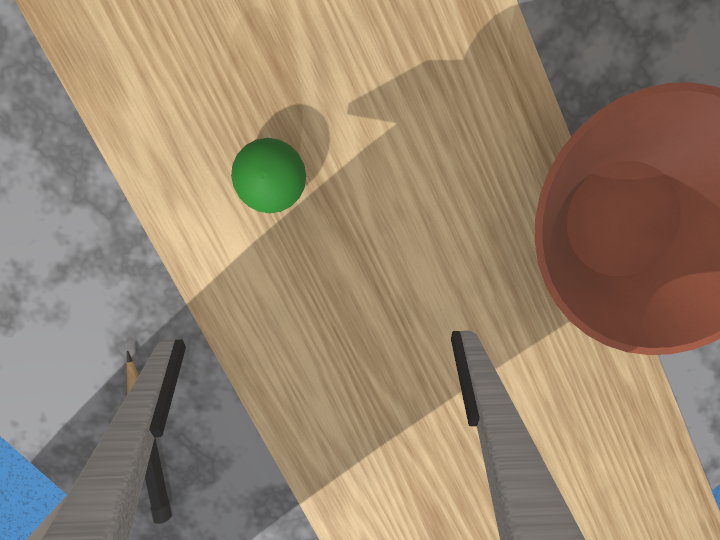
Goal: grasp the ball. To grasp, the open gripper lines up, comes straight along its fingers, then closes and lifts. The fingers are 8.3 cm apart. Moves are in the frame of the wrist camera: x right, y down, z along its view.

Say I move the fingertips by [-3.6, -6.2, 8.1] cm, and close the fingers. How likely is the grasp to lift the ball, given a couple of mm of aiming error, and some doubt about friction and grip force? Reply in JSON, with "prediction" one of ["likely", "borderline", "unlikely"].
{"prediction": "borderline"}

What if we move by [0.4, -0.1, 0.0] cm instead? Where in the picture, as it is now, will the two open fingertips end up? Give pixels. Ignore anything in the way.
[197, 337] and [463, 329]

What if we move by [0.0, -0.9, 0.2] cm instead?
[187, 314] and [449, 306]
